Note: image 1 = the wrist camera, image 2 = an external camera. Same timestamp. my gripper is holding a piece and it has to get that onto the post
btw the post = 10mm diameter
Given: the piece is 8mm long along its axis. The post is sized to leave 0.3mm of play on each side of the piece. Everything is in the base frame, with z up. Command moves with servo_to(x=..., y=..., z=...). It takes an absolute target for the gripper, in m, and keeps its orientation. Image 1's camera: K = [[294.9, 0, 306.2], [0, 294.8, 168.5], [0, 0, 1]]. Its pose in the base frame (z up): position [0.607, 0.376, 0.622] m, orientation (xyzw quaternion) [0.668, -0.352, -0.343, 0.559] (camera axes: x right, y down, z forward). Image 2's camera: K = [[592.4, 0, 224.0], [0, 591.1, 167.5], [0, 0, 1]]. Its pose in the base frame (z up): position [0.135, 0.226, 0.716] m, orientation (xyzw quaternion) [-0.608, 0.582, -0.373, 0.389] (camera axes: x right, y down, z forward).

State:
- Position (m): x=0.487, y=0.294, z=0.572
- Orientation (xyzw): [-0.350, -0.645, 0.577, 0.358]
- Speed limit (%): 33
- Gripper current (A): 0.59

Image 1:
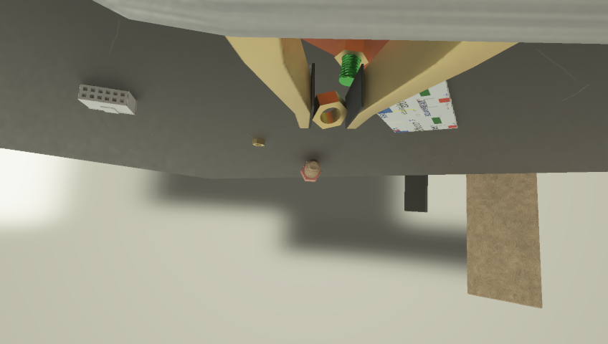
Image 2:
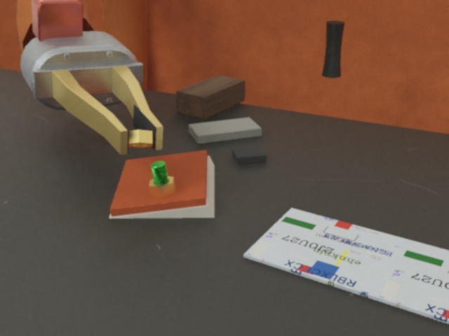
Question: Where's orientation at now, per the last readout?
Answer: [-0.350, -0.645, 0.577, 0.358]
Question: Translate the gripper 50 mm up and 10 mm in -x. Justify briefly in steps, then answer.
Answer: Now at x=0.487, y=0.294, z=0.572
Move by x=-0.010, y=0.000, z=0.050
x: 0.487 - 0.010 = 0.477
y: 0.294 + 0.000 = 0.294
z: 0.572 + 0.050 = 0.622
So: servo_to(x=0.477, y=0.294, z=0.622)
